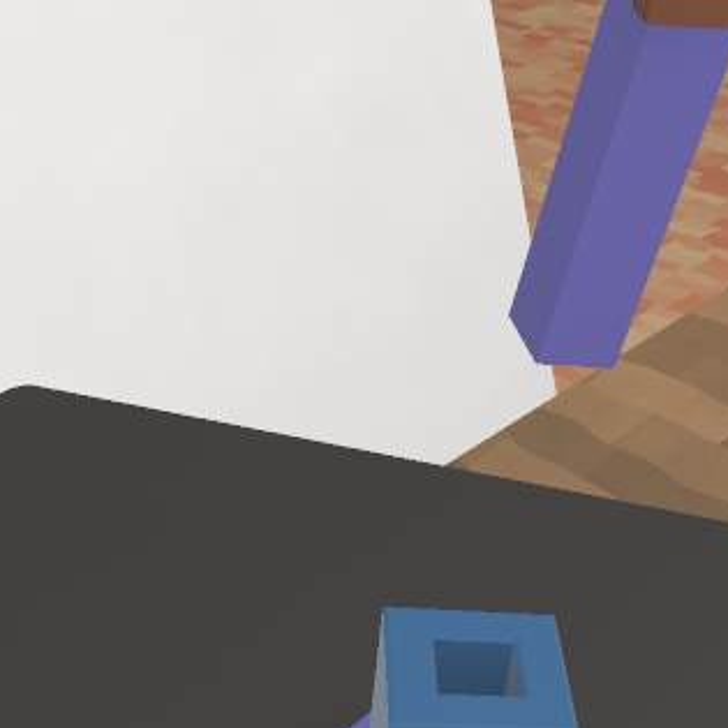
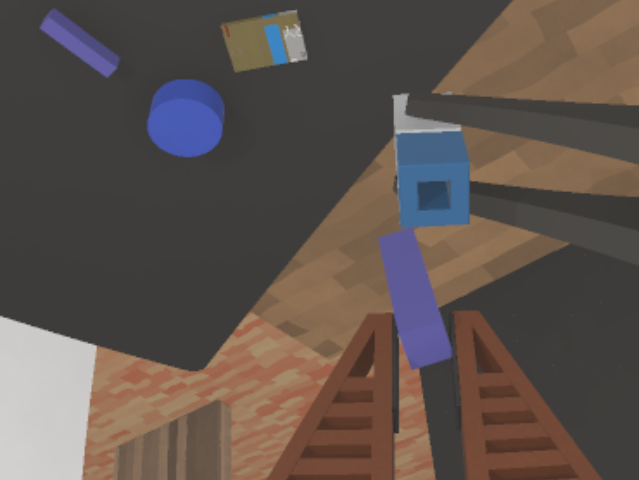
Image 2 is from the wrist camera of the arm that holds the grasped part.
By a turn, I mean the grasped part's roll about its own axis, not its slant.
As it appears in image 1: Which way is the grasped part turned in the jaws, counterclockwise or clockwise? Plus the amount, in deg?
counterclockwise, 14 degrees

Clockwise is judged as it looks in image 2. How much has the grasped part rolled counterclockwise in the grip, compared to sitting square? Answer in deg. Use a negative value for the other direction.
14
